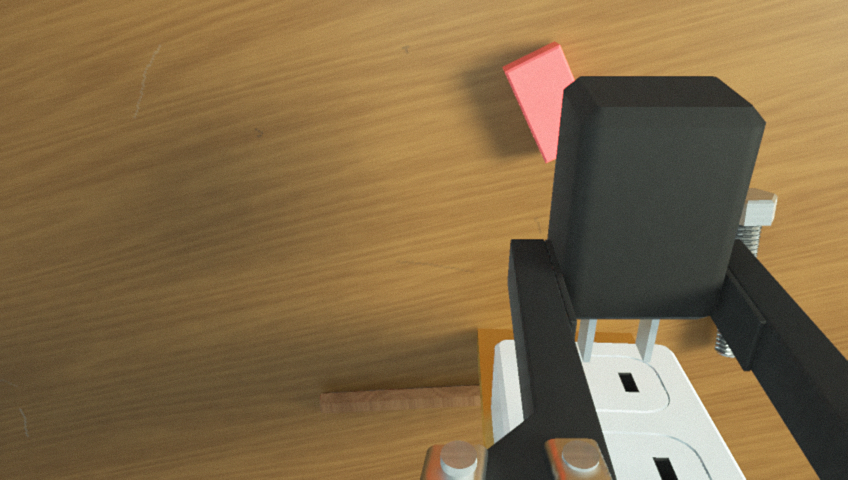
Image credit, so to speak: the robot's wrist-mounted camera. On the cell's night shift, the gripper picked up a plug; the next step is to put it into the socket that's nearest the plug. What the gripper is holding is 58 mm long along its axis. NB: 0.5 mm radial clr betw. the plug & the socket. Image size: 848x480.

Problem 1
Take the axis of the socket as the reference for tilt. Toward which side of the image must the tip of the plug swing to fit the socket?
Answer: Right

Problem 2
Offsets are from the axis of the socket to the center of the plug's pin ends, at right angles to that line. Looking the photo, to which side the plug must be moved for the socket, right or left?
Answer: Left

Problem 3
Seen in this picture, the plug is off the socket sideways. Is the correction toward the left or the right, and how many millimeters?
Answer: Toward the left, 2 mm

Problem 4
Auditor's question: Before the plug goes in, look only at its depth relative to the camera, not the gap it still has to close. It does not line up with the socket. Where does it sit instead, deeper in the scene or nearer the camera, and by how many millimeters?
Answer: Nearer the camera, 6 mm

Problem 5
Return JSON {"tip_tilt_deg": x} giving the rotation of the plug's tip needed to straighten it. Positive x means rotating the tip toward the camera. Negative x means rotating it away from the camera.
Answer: {"tip_tilt_deg": 8}

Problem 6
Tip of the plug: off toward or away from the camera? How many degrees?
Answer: Away, 8°
